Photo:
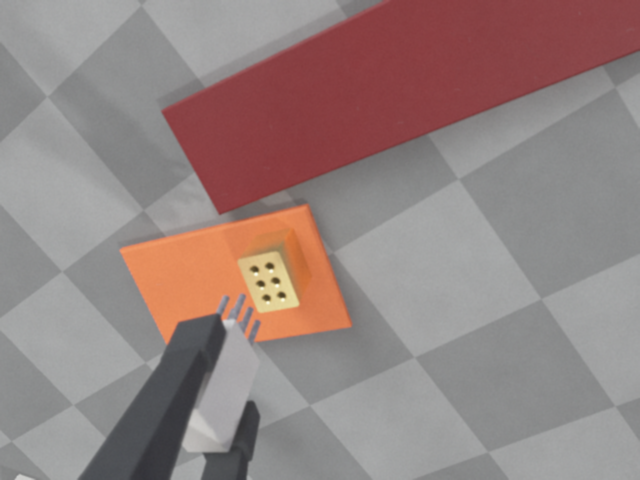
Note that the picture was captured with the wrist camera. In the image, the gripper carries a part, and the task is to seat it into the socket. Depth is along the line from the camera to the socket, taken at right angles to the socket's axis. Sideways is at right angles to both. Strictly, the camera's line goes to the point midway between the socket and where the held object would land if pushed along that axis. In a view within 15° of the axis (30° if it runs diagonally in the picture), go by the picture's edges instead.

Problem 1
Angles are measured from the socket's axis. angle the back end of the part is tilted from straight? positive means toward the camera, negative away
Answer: -12°
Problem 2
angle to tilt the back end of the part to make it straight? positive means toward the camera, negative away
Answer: +12°
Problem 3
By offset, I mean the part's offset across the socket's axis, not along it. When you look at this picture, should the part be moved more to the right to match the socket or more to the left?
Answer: right
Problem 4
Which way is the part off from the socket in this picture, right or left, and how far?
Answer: Left, 2.3 mm
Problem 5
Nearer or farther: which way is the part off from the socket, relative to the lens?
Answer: Nearer
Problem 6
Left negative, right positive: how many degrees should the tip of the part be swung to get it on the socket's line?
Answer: 7°
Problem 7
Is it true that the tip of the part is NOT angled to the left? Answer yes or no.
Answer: no
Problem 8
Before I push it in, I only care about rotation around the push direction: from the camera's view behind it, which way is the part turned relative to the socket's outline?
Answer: Clockwise
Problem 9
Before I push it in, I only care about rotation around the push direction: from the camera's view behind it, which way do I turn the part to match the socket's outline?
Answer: Counterclockwise
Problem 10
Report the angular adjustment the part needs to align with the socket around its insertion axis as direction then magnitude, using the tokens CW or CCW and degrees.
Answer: CCW 3
